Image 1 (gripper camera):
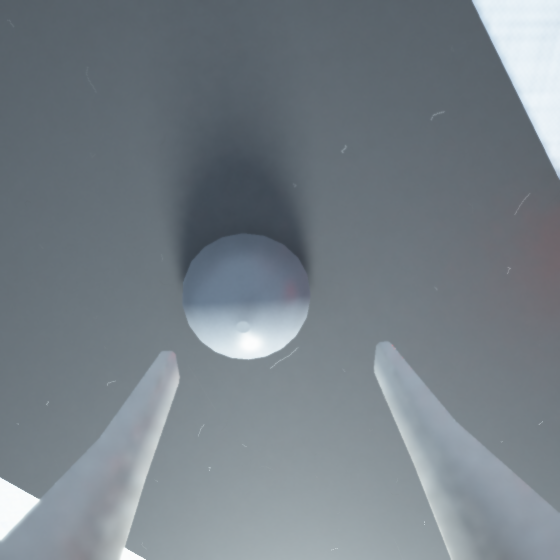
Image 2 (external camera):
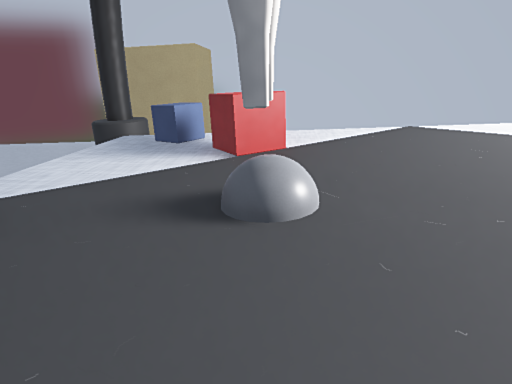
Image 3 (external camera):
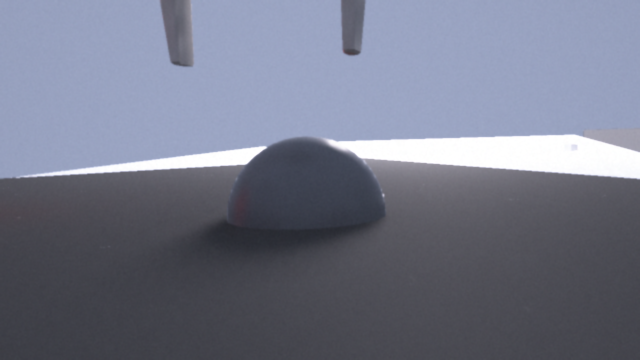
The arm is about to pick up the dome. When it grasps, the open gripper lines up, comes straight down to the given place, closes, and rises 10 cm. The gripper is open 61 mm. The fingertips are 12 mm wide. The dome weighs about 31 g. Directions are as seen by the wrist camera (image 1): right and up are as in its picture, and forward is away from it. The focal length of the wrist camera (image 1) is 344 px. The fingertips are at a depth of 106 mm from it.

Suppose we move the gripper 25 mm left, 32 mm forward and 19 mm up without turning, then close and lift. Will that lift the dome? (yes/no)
no

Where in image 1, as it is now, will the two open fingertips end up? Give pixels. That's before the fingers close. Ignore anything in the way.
[139, 298] and [291, 292]
